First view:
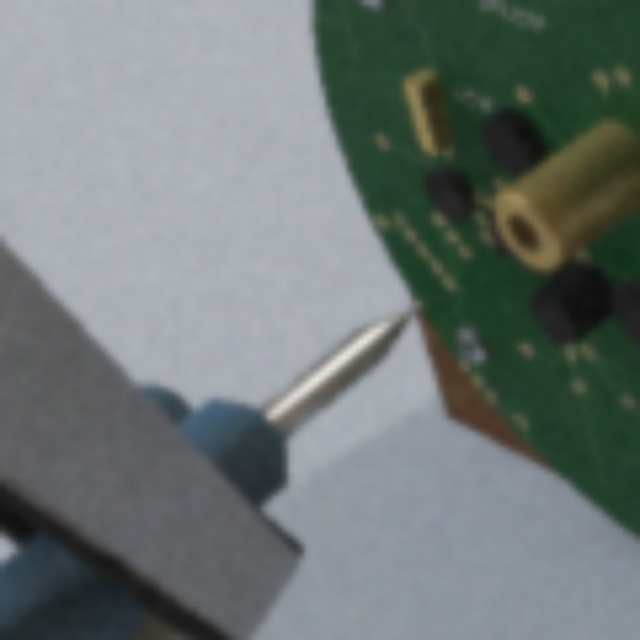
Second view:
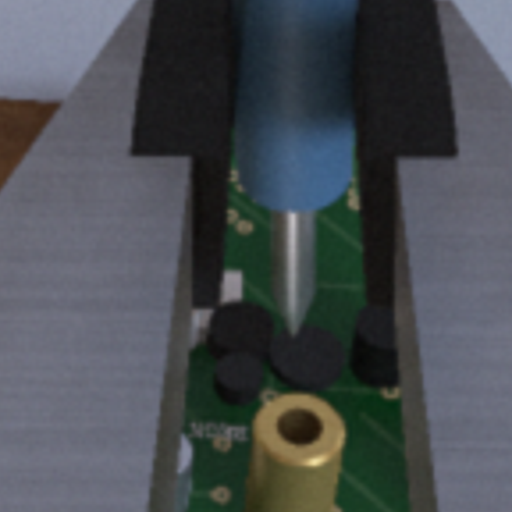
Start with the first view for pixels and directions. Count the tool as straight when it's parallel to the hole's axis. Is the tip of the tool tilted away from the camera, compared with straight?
Yes

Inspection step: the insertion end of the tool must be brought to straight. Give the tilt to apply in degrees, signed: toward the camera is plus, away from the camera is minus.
4°

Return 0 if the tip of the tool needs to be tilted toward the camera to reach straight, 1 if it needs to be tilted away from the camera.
0

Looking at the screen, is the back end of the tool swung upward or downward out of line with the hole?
downward

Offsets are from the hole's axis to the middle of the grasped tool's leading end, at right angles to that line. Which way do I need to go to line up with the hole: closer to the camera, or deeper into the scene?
Deeper into the scene.

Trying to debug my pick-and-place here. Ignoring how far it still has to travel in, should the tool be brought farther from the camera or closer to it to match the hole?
Farther
